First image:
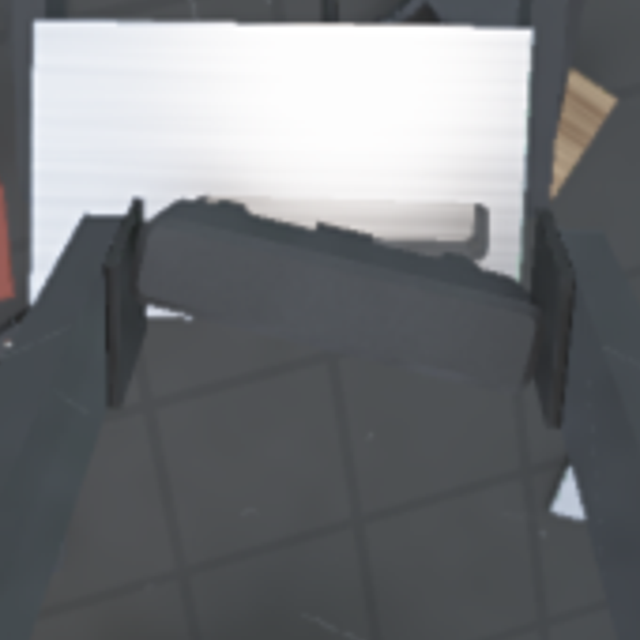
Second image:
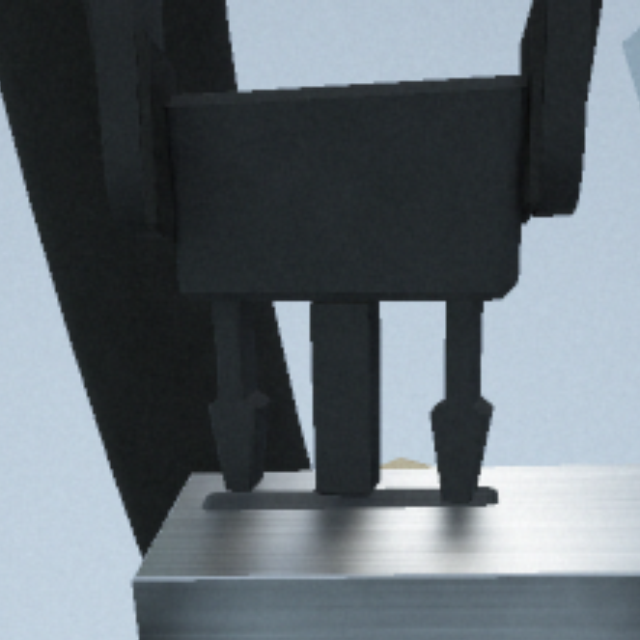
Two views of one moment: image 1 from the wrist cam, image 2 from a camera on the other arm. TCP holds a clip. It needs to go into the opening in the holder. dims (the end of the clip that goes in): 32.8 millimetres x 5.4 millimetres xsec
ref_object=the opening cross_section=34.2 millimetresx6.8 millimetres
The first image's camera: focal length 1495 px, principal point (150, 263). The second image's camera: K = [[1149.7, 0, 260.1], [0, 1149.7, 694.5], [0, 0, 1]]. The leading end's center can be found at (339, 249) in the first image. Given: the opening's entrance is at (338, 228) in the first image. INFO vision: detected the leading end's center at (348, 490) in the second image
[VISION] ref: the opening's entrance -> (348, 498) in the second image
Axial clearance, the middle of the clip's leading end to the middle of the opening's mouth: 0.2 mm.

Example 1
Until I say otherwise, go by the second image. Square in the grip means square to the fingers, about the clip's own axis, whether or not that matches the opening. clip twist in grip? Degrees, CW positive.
+11.6°
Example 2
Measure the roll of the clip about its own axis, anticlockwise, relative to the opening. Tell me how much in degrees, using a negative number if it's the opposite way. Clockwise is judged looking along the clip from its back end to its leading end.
-11.6
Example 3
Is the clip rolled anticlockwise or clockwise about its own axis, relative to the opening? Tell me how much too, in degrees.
Clockwise, 11.6 degrees
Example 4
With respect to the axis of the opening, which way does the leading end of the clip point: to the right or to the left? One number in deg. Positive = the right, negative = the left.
-0.3
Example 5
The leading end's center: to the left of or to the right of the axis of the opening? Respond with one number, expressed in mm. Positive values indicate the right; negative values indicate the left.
0.0
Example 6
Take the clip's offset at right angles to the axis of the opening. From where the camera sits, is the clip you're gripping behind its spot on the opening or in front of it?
Behind
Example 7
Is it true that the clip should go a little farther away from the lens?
No
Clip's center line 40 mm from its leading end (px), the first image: (333, 301)
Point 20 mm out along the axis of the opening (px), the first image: (337, 248)
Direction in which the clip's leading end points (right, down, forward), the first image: [0.14, -0.13, 0.98]
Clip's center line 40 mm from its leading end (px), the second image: (341, 111)
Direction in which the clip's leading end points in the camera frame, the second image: [0.06, 0.88, 0.47]
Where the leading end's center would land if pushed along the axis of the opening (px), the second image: (348, 491)
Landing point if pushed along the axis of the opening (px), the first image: (339, 249)
